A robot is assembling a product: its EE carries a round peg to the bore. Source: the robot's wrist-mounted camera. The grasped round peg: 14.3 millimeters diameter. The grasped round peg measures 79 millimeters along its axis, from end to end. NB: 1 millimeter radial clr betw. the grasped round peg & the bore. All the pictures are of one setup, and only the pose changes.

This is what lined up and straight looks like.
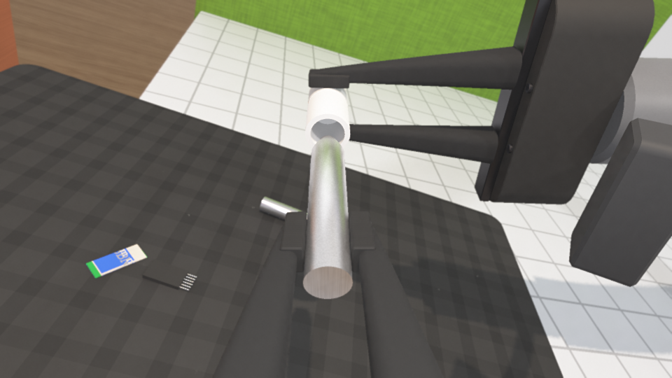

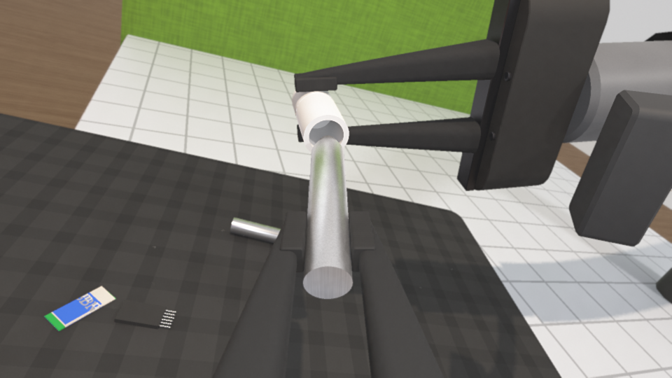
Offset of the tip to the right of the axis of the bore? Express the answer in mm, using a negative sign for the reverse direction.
-0.8

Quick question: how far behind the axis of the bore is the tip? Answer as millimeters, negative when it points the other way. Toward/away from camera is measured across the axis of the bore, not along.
1.7
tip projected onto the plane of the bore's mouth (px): (326, 140)
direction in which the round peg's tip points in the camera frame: [-0.02, -0.59, 0.81]

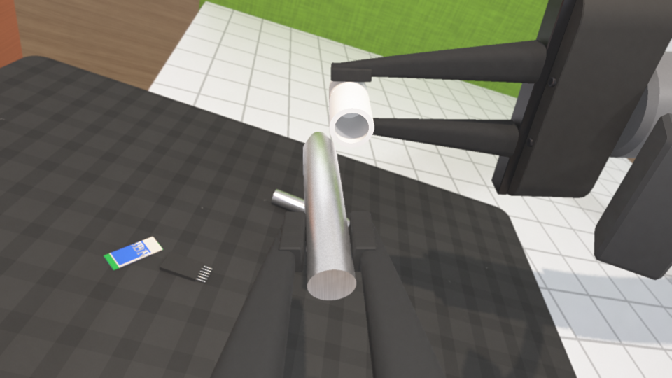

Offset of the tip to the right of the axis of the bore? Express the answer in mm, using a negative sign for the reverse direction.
-15.5

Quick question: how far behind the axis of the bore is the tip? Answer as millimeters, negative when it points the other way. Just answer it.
-0.9
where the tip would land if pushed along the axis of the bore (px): (318, 127)
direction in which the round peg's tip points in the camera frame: [-0.09, -0.62, 0.78]

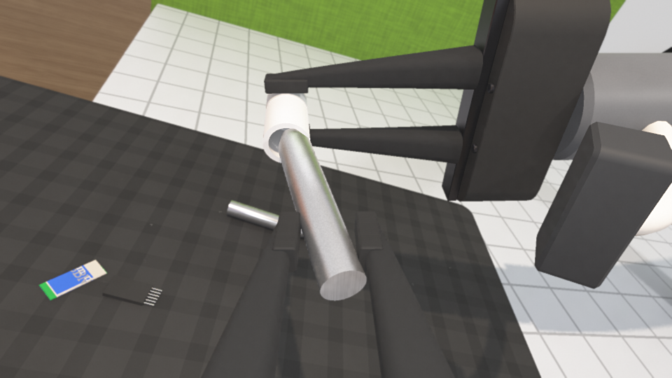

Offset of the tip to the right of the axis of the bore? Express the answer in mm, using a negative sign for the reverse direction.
1.8

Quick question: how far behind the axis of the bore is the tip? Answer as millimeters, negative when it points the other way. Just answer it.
-4.4
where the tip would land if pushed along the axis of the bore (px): (290, 135)
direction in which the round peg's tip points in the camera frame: [-0.28, -0.64, 0.71]

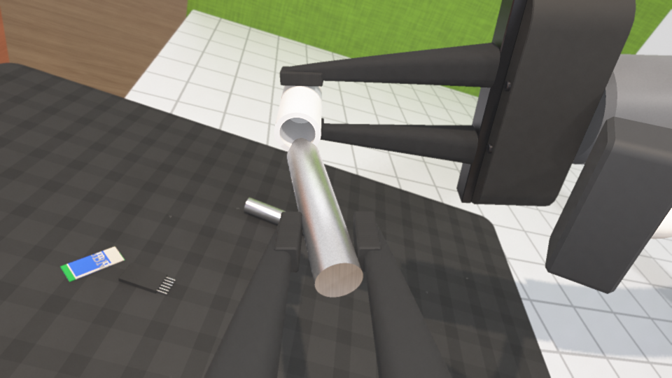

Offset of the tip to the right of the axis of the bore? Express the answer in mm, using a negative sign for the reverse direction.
2.0

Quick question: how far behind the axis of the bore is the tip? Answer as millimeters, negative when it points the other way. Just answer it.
4.0
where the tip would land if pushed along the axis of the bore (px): (301, 142)
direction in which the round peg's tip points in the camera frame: [-0.22, -0.57, 0.80]

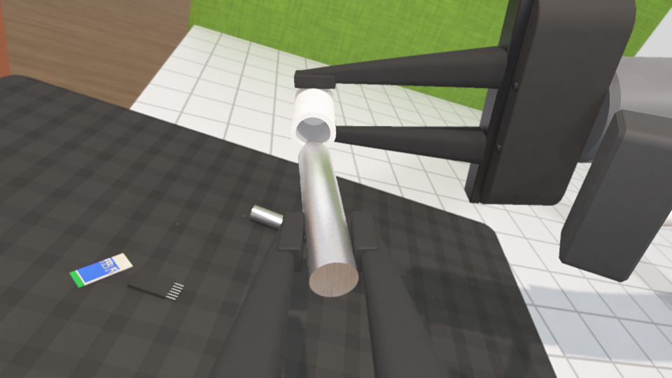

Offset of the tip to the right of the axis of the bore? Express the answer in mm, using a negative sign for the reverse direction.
0.3

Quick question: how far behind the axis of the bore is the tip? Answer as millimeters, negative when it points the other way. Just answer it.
3.5
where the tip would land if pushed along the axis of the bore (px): (313, 140)
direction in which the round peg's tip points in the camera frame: [-0.13, -0.56, 0.82]

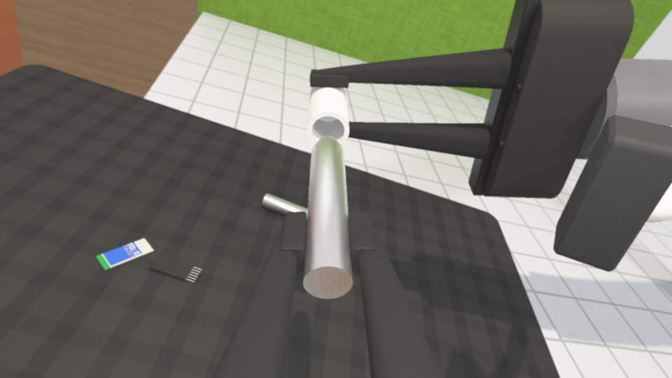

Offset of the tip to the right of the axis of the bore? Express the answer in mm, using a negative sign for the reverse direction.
-0.3

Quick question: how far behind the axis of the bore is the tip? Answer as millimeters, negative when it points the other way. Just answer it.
-4.3
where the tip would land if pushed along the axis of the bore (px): (327, 123)
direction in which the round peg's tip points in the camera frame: [-0.02, -0.59, 0.81]

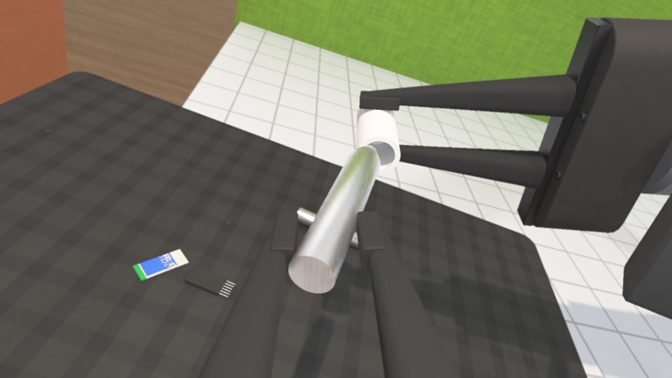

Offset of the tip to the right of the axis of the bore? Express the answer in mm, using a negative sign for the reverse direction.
-4.5

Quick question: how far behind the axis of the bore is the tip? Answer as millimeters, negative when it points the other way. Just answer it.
-6.9
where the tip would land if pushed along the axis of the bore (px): (368, 143)
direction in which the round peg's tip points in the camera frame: [0.27, -0.50, 0.82]
